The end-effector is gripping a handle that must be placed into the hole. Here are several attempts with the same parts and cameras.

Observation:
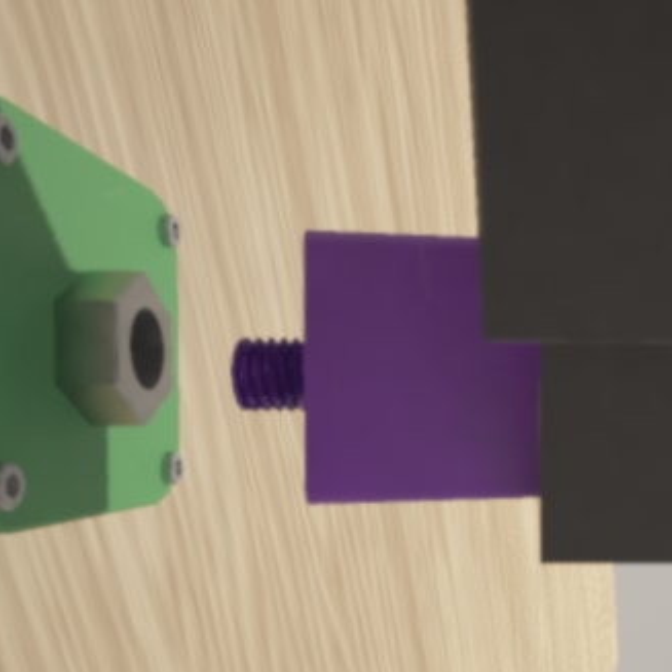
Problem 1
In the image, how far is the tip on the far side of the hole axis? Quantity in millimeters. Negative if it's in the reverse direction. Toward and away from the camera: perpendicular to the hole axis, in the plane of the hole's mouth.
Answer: 3
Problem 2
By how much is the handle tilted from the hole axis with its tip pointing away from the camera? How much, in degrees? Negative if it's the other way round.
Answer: 0
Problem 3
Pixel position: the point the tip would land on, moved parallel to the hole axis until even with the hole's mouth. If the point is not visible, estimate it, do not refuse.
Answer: (157, 374)

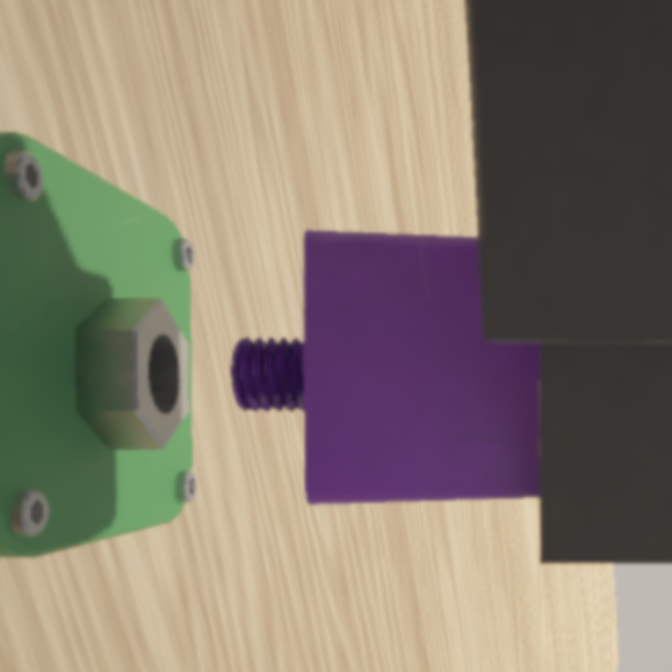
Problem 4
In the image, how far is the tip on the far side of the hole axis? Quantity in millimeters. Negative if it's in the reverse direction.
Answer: 0
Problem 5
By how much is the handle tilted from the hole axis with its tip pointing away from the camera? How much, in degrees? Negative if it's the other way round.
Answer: 0
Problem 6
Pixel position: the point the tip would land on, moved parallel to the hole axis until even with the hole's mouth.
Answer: (164, 374)

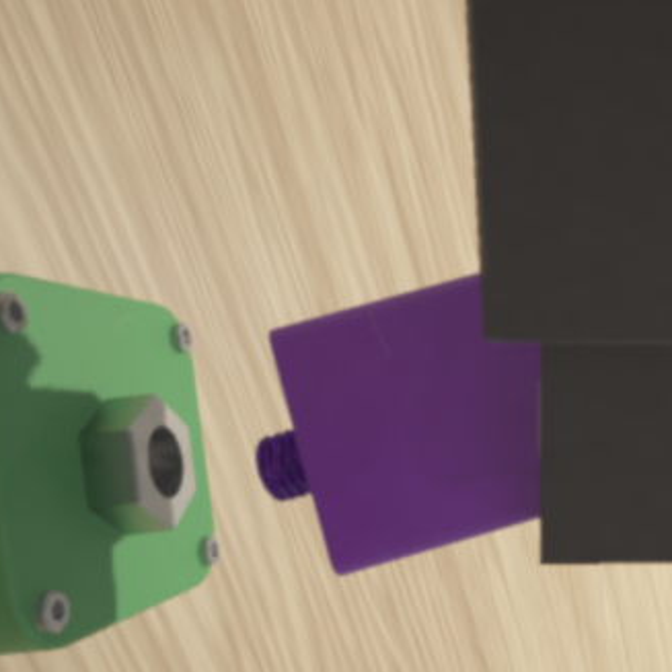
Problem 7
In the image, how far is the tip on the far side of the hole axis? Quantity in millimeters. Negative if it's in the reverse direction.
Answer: 0
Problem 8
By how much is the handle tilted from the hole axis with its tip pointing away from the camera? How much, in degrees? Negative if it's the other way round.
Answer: 7
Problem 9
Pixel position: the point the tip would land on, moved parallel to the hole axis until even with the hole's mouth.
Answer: (167, 481)
